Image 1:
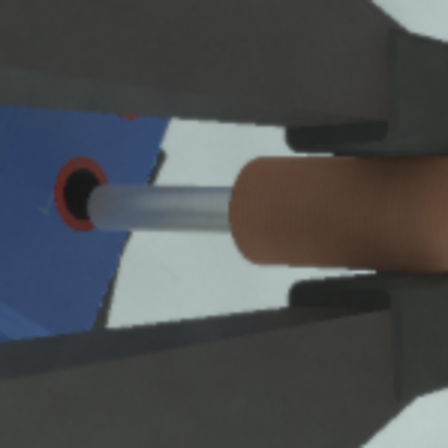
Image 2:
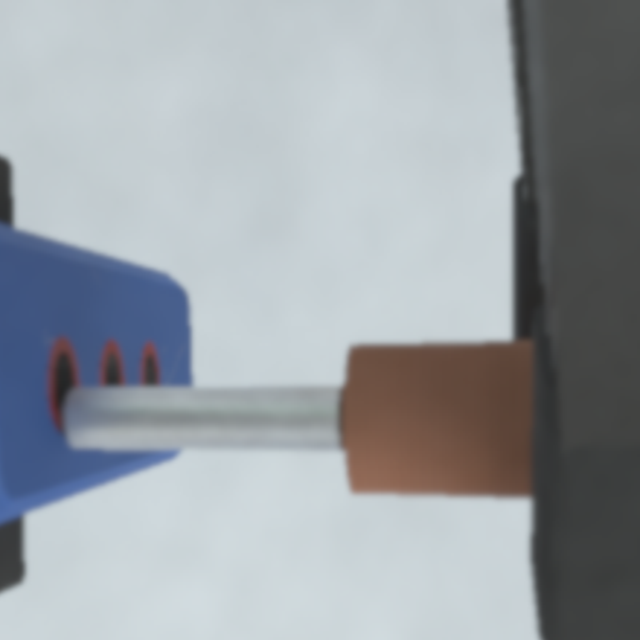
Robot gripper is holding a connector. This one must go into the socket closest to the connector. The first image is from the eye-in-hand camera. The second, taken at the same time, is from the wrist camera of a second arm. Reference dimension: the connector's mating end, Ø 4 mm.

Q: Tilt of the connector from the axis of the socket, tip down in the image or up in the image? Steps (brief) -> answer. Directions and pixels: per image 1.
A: Tip at (99, 207)
30 mm back along its center line: (389, 213)
If it were straight, that would be at (390, 198)
The difference has a component of 15.2 px down in the image
At about 13.06 px/mm, that's 15.2 / 13.06 = 1.2 mm
Its rear end leans asin(1.2 / 30) = 2° that way, so its tip points up in the image
Final answer: Up

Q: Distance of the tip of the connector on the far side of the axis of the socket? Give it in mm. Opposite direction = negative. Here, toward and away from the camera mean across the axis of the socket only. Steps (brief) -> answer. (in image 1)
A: Image 1: tip at (99, 207), socket at (82, 194)
Image 2: tip at (67, 417), socket at (63, 385)
Let g be the gap along the axis, d the offset away from image 1's camera, and s the offset downward in image 1
s ≈ 1.2 mm
In image 1 it looks 1.4 mm out along the axis: 0.71 g + 0.71 d - 0.01 s = 1.4
In image 2 it looks 2.1 mm across the axis (down is positive): 0.85 d + 0.53 s = 2.1
Solving: g = 0.3 mm, d = 1.7 mm
Final answer: 1.7
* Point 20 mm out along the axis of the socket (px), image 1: (268, 187)
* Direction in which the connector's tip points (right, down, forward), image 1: [-0.88, -0.01, 0.48]
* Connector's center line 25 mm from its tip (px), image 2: (481, 419)
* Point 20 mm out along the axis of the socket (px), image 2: (384, 377)
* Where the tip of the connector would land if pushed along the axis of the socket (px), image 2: (64, 418)
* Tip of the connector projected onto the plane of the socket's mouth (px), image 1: (97, 207)
